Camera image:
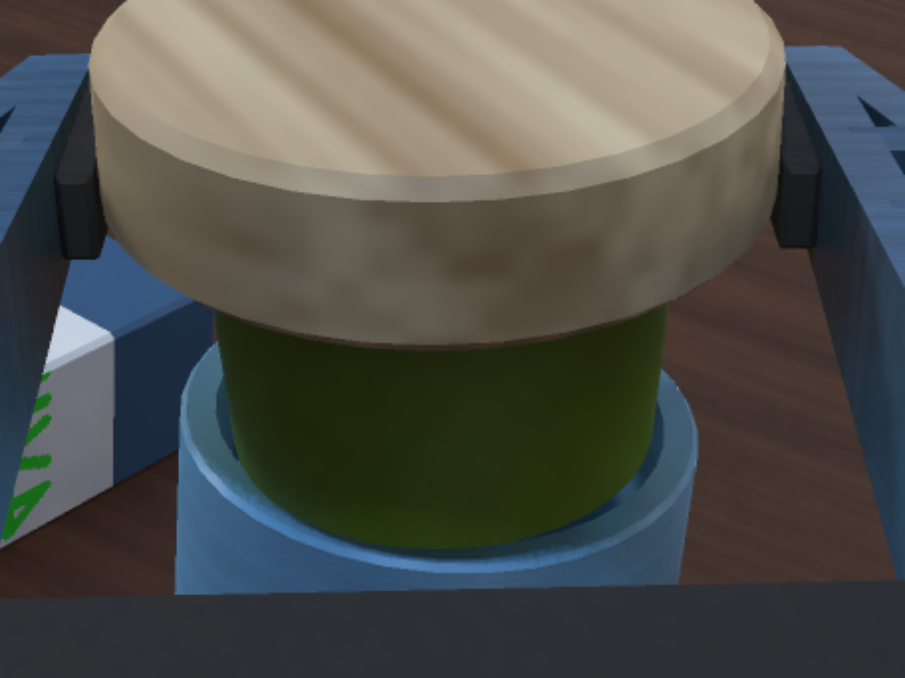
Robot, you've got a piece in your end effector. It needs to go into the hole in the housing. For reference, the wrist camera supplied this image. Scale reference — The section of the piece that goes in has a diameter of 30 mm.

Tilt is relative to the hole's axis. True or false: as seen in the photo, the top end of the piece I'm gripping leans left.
True
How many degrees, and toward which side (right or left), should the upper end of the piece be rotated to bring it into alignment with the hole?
5° to the right
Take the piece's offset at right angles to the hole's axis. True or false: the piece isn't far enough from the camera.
True
